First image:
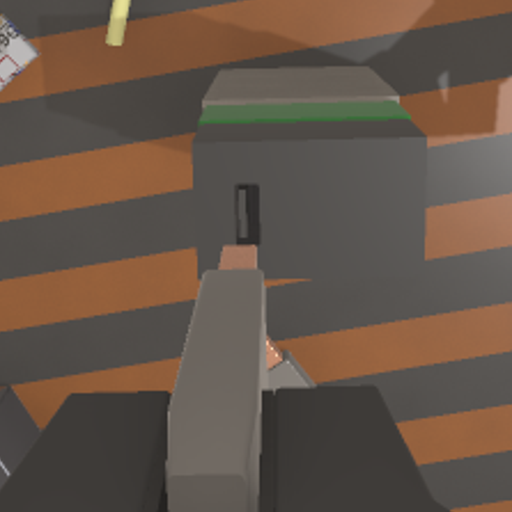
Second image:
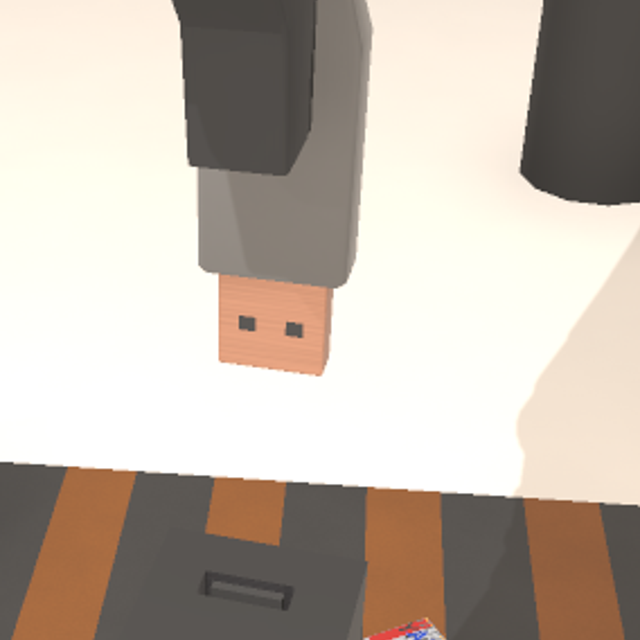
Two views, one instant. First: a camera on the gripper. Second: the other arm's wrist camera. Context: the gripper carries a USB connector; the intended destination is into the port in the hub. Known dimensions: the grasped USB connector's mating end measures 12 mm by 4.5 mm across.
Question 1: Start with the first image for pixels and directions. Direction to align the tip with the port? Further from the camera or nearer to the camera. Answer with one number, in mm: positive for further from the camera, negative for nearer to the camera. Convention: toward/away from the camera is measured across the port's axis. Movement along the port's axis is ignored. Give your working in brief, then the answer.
The first image: tip at (241, 286), port at (247, 215)
The second image: tip at (273, 360), port at (245, 590)
Let g be the gap along the axis, d the offset away from the first image's camera, and s the offset to the right in the first image
s ≈ 0.3 mm
In the first image it looks 9.6 mm out along the axis: 0.34 g + 0.94 d = 9.6
In the second image it looks 26.1 mm out along the axis: 0.74 g + 0.24 d - 0.63 s = 26.1
Solving: g = 36.5 mm, d = -3.0 mm
So: +3.0
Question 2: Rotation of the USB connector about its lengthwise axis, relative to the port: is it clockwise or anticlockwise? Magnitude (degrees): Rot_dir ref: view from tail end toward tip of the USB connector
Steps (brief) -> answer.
Across its tip, its midline runs from (224, 286) to (258, 285)
Matched to the port, that would run from (224, 286) to (258, 285)
So it's rolled about 0°
So: 0 deg
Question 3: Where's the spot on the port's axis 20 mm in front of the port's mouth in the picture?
(242, 257)
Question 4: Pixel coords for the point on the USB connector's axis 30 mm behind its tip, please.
(224, 429)
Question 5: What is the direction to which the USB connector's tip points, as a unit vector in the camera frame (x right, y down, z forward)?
[0.00, -0.20, 0.98]
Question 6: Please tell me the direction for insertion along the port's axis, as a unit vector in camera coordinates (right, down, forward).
[-0.01, -0.20, 0.98]
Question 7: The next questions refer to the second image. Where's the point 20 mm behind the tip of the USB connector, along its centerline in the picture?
(279, 198)
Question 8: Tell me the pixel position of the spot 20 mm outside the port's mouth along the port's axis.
(248, 468)
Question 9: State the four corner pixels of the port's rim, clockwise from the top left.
(205, 570), (295, 587), (287, 611), (195, 593)
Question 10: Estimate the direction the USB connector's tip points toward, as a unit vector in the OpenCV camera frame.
[0.02, 0.81, 0.58]
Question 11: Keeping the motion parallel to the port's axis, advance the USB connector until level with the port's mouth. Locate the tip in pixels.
(266, 597)
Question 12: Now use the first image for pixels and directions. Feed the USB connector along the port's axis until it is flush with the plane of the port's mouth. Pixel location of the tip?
(250, 200)
